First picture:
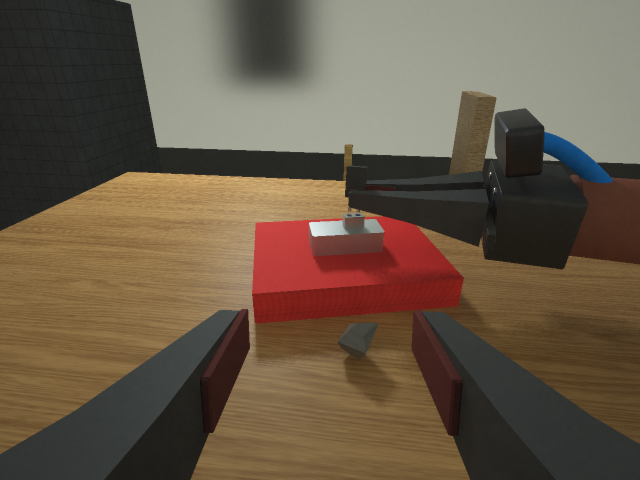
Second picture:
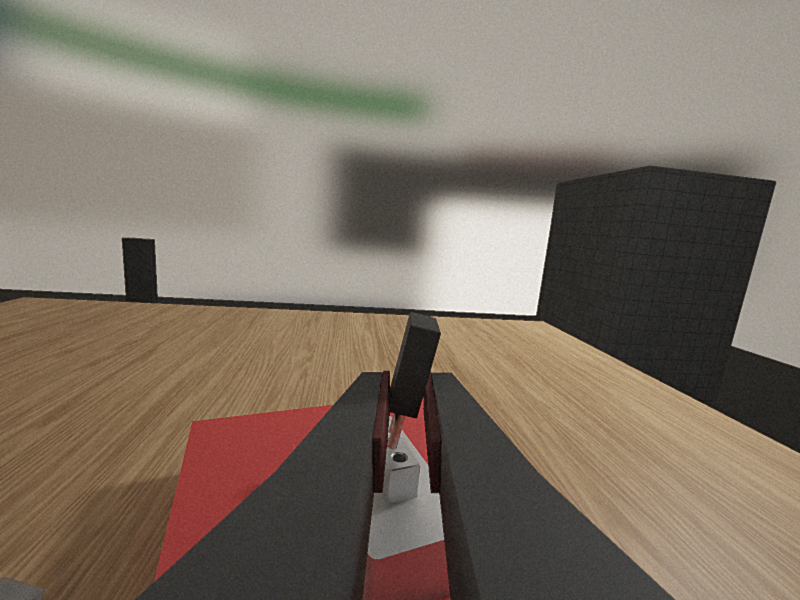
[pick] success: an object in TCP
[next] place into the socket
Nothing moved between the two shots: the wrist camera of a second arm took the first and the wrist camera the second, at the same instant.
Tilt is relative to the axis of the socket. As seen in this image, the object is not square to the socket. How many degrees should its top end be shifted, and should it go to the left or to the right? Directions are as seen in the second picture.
9 degrees, to the left
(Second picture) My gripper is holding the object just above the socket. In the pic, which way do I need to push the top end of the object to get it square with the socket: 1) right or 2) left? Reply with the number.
2
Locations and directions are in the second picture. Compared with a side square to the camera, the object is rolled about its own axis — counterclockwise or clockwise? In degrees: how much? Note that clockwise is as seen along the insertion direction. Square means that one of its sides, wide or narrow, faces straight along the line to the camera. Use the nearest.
6 degrees counterclockwise
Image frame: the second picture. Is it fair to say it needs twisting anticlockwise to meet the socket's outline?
Yes
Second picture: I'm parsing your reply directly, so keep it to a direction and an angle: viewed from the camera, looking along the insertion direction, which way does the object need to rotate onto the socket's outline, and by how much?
counterclockwise 24°
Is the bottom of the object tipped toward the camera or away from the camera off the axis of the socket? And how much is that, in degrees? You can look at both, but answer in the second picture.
0 degrees
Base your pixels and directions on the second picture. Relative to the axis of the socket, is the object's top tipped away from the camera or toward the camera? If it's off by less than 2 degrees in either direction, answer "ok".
ok
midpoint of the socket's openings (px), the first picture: (353, 215)
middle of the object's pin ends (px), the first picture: (354, 211)
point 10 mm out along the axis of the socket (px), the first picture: (354, 204)
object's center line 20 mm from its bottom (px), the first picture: (355, 189)
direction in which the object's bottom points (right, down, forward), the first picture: [-0.05, 0.96, 0.29]
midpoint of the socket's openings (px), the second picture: (394, 449)
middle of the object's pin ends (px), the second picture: (392, 439)
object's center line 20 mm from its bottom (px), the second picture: (407, 383)
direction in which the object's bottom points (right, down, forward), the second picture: [-0.24, 0.95, 0.19]
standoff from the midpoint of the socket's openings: 0.4 cm
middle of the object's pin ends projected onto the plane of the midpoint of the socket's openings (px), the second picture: (391, 449)
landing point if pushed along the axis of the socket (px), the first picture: (353, 215)
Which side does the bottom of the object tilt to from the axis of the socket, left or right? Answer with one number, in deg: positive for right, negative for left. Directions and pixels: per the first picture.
-1
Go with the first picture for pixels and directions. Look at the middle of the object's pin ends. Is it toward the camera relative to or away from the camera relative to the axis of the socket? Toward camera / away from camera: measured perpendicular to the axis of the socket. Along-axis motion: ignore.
toward
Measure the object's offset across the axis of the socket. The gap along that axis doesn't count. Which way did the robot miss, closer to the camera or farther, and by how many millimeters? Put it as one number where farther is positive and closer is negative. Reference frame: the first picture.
-1 mm
